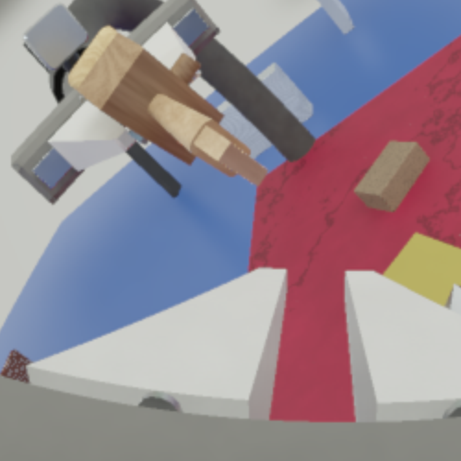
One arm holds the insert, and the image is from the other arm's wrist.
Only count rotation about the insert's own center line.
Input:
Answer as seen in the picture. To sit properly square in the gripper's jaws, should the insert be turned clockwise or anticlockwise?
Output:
Clockwise
